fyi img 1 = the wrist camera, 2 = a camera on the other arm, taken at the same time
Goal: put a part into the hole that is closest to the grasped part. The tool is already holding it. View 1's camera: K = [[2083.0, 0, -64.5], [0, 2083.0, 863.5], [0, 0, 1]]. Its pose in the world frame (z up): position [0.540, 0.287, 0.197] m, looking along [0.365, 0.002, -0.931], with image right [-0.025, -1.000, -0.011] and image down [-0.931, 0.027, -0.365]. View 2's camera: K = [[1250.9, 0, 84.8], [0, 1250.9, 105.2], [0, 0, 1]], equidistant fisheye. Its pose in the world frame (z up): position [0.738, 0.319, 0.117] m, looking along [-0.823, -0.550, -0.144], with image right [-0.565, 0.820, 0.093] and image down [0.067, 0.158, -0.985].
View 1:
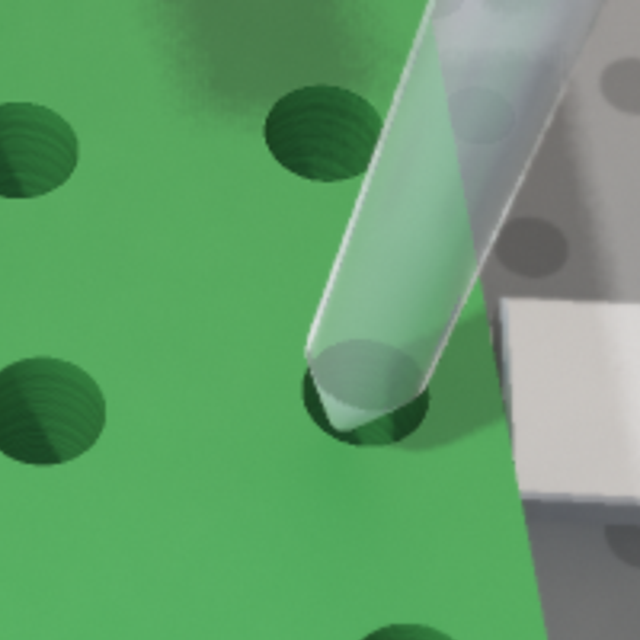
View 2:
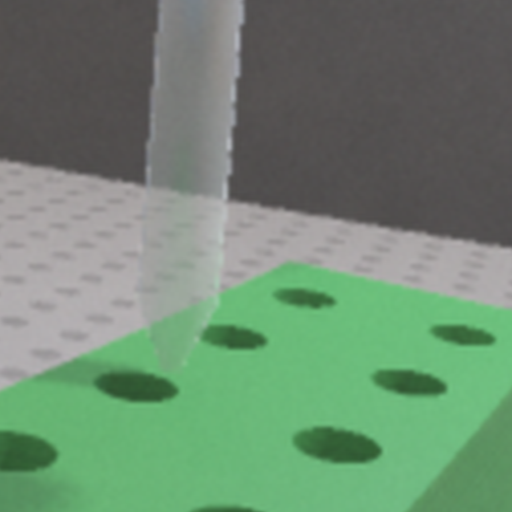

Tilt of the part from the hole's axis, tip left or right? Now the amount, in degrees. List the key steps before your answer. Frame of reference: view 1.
Tip at [344, 417]
30 mm back along its center line: [458, 139]
If it were straight, that would be at [432, 126]
The difference has a component of 29.4 px right
At about 17.37 px/mm, that's 29.4 / 17.37 = 1.7 mm
Its top leans asin(1.7 / 30) = 3° that way, so its tip points left
Answer: Left, 3 degrees
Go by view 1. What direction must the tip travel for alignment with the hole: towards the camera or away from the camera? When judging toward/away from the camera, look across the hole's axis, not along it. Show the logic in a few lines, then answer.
View 1: tip at [344, 417], hole at [365, 392]
View 2: tip at [170, 369], hole at [136, 386]
Let g be the gap along the axis, d the offset away from view 1's camera, and s the offset to the right in view 1
s ≈ -1.0 mm
In view 1 it looks -2.1 mm out along the axis: 0.58 g + 0.81 d = -2.1
In view 2 it looks 2.3 mm out along the axis: 0.93 g - 0.23 d + 0.27 s = 2.3
Solving: g = 1.8 mm, d = -3.9 mm
Answer: Away
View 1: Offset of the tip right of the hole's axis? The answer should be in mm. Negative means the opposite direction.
-1.0
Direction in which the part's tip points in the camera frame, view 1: [-0.04, 0.34, 0.94]
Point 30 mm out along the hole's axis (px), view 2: [165, 115]
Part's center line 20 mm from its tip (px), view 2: [186, 190]
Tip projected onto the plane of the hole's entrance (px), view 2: [169, 384]
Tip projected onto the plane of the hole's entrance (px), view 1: [339, 431]
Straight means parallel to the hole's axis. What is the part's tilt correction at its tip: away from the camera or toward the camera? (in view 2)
The tip needs 3° away from the camera.
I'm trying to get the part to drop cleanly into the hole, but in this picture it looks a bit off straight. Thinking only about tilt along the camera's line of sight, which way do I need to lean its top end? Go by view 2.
Toward the camera
